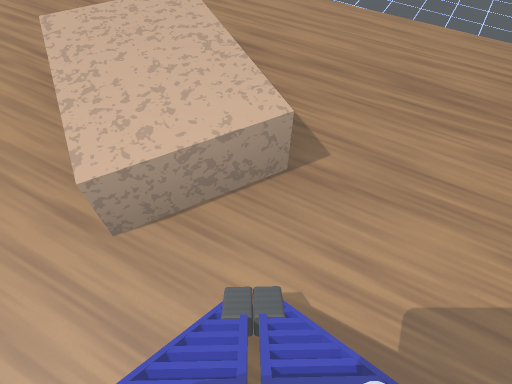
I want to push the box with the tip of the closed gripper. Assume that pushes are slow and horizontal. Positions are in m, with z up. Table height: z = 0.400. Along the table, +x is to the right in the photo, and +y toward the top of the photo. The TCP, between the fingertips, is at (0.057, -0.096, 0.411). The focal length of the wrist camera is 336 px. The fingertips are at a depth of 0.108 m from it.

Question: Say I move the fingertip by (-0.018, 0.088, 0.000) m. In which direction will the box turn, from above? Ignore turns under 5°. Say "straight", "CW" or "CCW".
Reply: CCW
